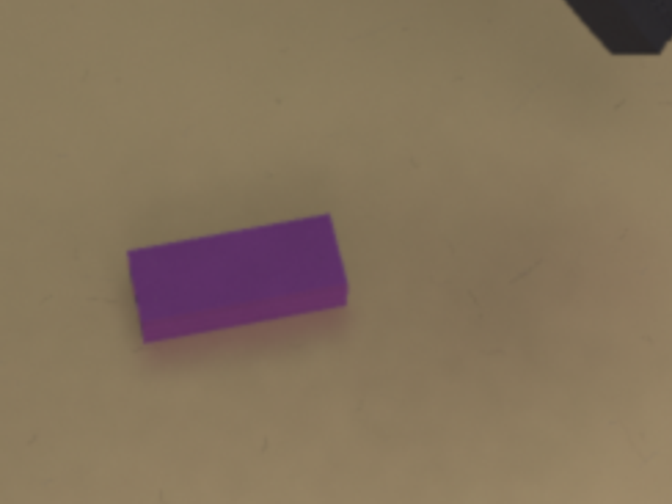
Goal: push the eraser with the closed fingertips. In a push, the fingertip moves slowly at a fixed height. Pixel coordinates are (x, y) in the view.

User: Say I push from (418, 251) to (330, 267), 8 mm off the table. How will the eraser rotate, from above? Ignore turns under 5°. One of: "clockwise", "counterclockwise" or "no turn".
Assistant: no turn
